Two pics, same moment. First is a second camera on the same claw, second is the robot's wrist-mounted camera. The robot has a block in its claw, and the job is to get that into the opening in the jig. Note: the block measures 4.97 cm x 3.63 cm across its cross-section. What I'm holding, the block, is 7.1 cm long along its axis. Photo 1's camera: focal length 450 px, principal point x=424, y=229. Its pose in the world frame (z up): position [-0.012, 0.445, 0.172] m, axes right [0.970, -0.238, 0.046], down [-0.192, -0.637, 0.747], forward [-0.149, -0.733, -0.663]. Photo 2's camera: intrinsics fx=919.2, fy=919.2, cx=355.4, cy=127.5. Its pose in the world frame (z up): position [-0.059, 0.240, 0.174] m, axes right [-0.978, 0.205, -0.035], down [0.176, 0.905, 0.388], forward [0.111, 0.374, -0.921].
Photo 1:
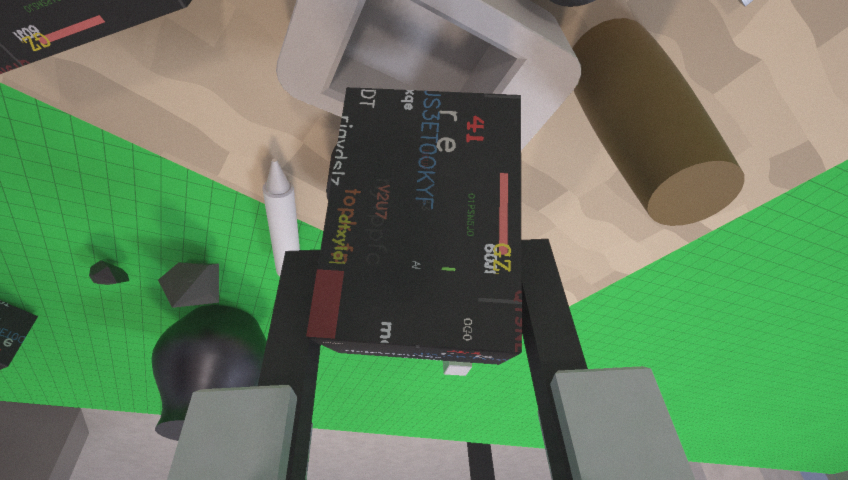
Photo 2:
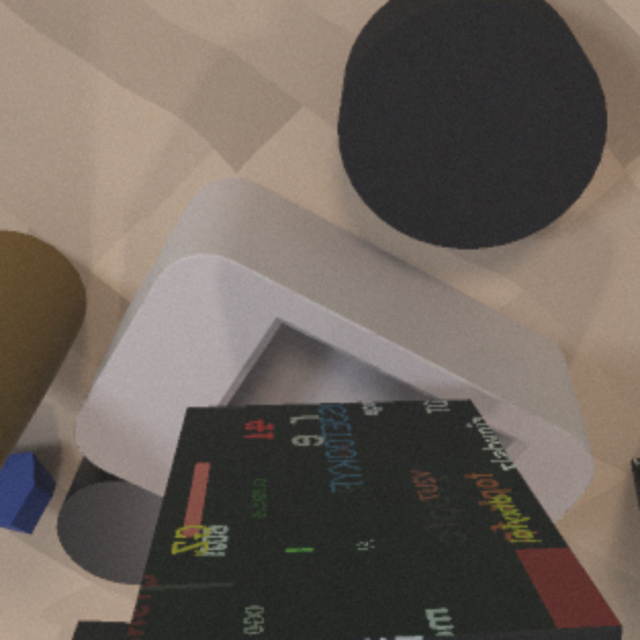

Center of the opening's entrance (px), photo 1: x=421, y=76
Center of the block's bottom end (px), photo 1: x=433, y=126
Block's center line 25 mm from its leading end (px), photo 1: x=427, y=196
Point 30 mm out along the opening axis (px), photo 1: x=426, y=129
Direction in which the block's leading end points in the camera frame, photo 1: [0.07, -0.93, 0.35]
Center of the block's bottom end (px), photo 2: x=330, y=504
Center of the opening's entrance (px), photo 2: x=349, y=457
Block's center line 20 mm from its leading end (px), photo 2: x=339, y=561
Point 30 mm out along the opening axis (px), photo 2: x=342, y=585
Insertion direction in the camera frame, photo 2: [0.03, -0.39, 0.92]
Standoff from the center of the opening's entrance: 19 mm
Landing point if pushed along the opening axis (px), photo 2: x=336, y=429
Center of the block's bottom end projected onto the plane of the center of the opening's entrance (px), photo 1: x=430, y=93
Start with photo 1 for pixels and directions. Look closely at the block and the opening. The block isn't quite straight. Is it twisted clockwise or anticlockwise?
anticlockwise
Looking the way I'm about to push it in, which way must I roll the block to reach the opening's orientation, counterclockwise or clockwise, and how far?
Clockwise, 30°.
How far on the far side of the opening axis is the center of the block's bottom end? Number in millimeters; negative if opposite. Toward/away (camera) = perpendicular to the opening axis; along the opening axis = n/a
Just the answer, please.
+7
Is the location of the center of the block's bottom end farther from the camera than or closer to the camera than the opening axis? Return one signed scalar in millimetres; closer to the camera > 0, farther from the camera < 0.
-7
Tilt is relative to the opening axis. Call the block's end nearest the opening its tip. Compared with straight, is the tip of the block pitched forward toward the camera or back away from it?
The tip is pitched forward toward the camera.
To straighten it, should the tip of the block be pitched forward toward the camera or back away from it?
The tip should be pitched back away from the camera.
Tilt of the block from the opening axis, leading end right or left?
Right
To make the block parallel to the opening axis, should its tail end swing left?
No
